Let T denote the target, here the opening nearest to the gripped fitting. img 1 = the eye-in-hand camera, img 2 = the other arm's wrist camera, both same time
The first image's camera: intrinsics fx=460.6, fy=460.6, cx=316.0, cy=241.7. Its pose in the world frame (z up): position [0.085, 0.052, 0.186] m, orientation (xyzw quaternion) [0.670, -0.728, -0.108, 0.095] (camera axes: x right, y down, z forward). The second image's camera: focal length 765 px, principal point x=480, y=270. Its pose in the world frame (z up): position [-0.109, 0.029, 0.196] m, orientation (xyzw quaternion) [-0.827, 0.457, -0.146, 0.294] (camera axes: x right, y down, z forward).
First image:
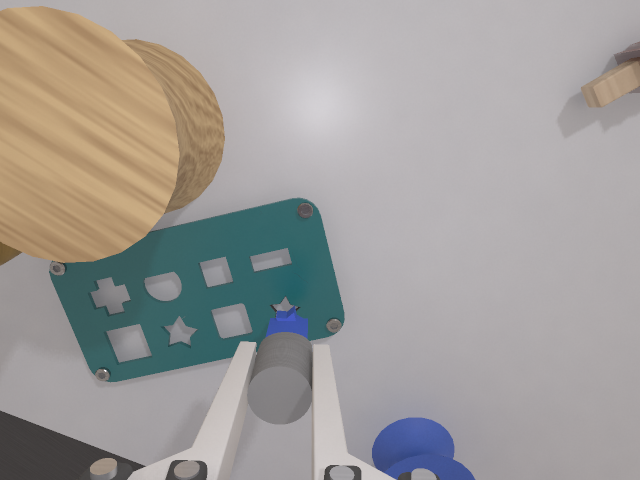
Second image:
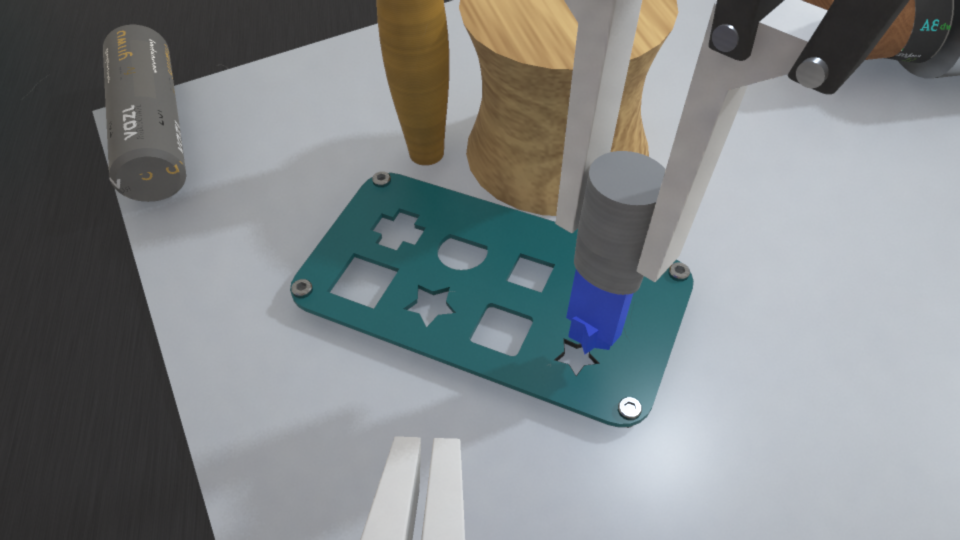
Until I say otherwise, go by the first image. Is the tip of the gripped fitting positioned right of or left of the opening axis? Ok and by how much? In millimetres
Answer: 2.6 mm right
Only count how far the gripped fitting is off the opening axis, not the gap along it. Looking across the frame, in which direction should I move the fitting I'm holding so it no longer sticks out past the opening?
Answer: To the left.
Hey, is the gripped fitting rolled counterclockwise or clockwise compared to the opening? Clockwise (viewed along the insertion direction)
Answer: Clockwise
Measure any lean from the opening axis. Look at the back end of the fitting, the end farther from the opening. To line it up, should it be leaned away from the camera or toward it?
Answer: Away
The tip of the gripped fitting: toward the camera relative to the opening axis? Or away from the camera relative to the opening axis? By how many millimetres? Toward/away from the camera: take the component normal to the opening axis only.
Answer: 1.6 mm toward
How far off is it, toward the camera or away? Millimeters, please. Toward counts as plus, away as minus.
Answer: +1.6 mm
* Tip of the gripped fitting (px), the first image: x=289, y=318
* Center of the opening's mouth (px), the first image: x=284, y=310
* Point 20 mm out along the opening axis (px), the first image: x=280, y=332
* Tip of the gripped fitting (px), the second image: x=590, y=338
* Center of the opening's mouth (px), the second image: x=576, y=355
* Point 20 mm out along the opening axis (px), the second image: x=582, y=316
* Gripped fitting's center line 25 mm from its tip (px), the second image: x=604, y=279
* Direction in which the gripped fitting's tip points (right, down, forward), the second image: [-0.04, 0.67, 0.75]
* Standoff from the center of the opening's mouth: 10.0 mm
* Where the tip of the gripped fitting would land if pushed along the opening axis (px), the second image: x=587, y=357
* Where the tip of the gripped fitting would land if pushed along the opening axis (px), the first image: x=291, y=308
